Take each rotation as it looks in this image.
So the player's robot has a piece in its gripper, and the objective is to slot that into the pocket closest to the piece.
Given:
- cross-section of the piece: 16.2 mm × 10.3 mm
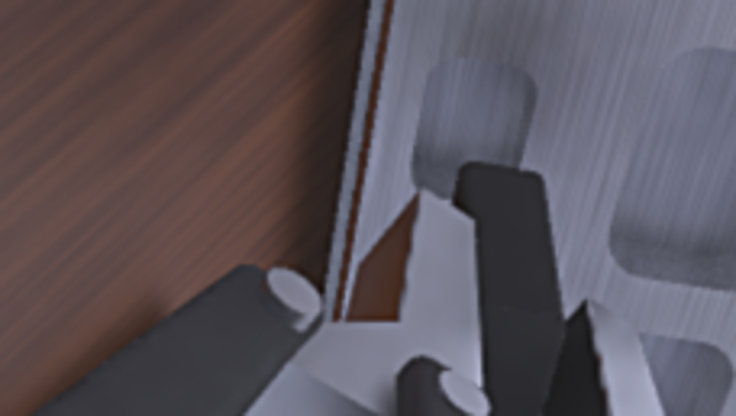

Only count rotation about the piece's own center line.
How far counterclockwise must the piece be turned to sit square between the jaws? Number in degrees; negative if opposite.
-26
